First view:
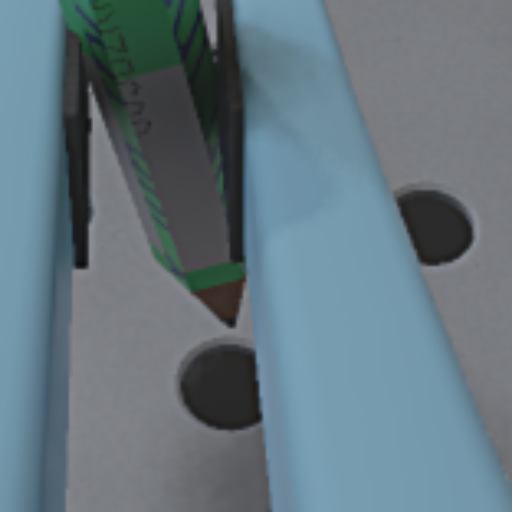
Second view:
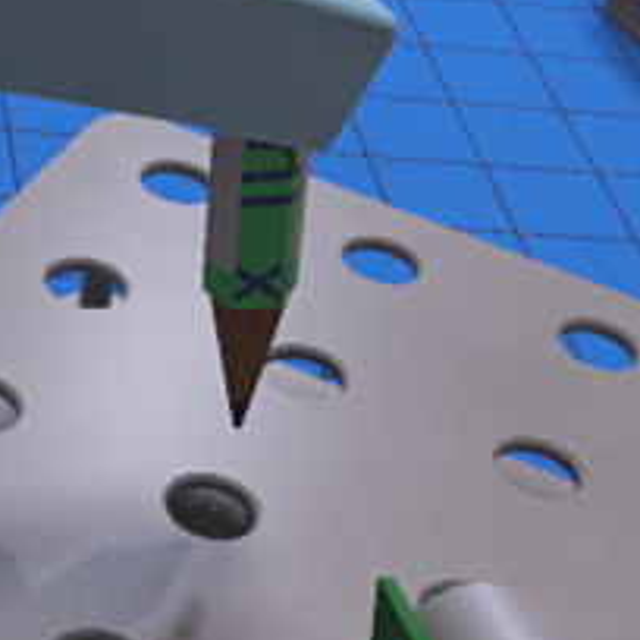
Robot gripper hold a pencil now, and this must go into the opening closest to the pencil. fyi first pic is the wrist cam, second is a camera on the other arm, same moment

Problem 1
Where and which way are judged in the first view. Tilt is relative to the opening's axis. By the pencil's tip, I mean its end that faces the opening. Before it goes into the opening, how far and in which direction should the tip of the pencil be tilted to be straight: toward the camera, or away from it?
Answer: 6.4° toward the camera
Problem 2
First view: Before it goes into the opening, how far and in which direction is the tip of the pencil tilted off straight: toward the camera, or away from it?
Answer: 6.4° away from the camera
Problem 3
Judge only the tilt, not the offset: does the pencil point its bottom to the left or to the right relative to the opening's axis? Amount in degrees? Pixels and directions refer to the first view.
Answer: Right, 8.3°
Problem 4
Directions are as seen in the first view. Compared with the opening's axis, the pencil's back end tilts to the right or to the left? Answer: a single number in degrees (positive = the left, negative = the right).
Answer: 8.3
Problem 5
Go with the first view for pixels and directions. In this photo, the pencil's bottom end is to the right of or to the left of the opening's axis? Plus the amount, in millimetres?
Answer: 0.0 mm
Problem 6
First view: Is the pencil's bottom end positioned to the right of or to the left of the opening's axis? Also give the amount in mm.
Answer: 0.0 mm
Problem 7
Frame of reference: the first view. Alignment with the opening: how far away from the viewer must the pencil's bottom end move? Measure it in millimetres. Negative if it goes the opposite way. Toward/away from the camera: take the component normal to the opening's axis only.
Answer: -0.2
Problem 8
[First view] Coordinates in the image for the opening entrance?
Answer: (229, 384)
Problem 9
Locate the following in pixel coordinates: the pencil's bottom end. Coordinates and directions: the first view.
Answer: (231, 324)
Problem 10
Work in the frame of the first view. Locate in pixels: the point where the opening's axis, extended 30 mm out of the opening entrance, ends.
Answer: (234, 214)
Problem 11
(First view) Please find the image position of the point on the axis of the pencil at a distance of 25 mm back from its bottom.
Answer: (191, 197)
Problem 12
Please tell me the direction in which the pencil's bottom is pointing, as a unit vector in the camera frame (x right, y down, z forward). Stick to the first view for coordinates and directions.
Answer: [0.18, 0.53, 0.83]
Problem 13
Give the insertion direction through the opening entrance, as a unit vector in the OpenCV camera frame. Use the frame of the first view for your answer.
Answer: [0.03, 0.62, 0.78]
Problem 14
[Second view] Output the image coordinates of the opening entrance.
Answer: (212, 506)
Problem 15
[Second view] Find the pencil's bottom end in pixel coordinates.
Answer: (237, 426)
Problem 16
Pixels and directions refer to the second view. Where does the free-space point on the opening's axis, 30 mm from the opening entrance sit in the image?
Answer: (279, 279)
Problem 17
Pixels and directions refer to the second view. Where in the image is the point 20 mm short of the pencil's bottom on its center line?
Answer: (252, 255)
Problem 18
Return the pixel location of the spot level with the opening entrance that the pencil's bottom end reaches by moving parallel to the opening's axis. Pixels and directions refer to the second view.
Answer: (213, 505)
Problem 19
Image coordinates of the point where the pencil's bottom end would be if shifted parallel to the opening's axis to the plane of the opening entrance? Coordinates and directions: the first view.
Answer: (229, 382)
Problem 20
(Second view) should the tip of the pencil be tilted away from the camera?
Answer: yes
